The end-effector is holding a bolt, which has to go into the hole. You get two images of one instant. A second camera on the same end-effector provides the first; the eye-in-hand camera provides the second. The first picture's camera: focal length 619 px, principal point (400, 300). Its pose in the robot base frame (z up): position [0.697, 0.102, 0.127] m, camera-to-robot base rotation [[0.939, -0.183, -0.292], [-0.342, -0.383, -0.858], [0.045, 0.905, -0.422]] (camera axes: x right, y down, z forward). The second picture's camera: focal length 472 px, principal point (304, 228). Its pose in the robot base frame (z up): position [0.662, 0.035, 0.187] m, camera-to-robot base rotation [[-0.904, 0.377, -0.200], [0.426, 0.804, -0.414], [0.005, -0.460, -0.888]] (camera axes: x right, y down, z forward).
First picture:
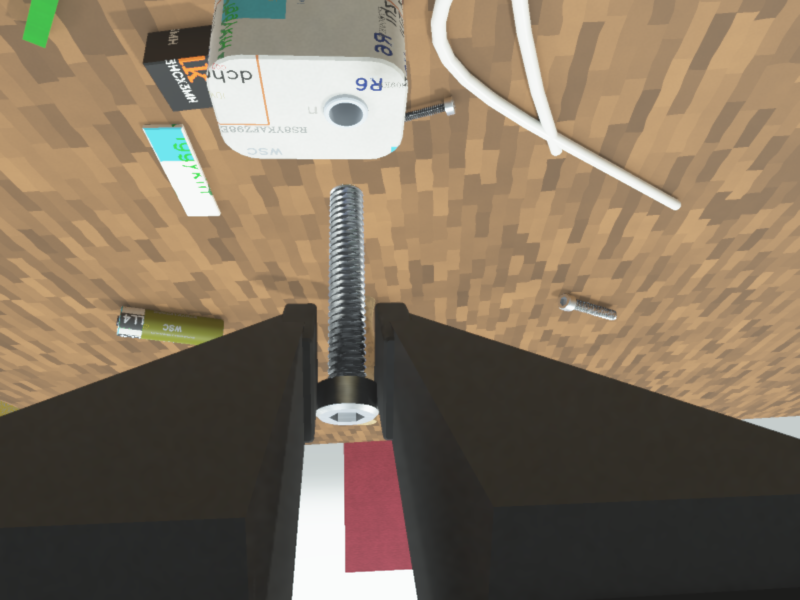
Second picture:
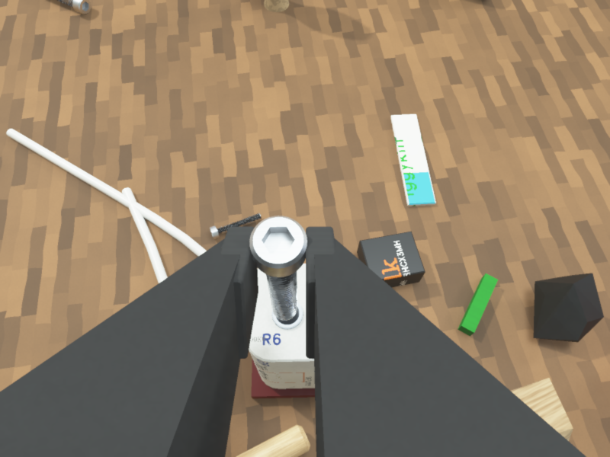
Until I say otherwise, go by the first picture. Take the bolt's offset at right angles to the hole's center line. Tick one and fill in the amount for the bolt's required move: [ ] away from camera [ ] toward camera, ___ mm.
Away from camera, 8 mm

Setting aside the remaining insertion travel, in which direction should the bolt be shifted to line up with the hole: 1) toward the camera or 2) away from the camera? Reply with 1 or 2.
2

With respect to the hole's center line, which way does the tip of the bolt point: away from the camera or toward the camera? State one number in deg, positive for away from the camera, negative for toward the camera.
2

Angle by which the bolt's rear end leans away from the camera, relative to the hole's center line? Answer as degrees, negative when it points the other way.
-2

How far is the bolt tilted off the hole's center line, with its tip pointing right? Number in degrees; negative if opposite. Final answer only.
0

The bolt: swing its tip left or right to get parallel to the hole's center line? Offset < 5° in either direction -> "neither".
neither
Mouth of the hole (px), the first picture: (346, 114)
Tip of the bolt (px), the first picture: (346, 193)
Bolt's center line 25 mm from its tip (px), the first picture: (346, 286)
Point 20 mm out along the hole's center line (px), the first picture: (346, 175)
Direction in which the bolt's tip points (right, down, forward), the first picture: [-0.04, -0.89, 0.46]
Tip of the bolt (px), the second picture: (284, 308)
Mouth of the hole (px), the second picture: (287, 313)
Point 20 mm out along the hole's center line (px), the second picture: (285, 295)
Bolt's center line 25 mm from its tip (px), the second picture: (282, 283)
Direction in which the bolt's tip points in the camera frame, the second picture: [-0.01, 0.43, 0.90]
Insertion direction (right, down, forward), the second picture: [0.00, 0.46, 0.89]
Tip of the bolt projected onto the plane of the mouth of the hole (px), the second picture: (287, 334)
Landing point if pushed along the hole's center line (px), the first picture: (345, 92)
